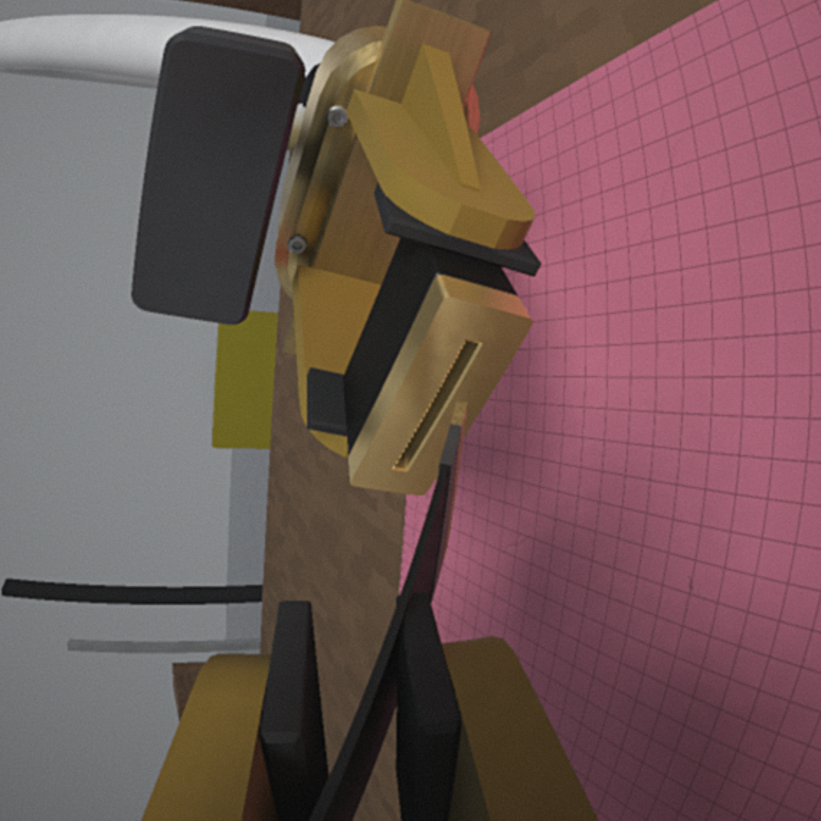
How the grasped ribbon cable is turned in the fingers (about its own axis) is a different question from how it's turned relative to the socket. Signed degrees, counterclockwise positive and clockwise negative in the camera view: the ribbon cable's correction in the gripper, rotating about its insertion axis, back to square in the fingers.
2°

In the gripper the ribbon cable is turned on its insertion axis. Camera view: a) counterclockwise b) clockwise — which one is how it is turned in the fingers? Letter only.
b

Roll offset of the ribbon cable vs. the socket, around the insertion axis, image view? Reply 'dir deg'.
ccw 21

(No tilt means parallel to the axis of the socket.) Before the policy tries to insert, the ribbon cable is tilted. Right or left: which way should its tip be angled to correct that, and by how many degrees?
Left, 19 degrees

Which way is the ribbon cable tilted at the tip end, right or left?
Right

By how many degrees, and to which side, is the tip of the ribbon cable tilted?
19° to the right

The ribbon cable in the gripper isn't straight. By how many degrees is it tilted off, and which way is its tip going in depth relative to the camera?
13°, tip away from the camera

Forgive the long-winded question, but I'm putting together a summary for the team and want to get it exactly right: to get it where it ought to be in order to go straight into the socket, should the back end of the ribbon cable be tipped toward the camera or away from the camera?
Away

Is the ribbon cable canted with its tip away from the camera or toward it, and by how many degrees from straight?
Tip away from the camera, 13°
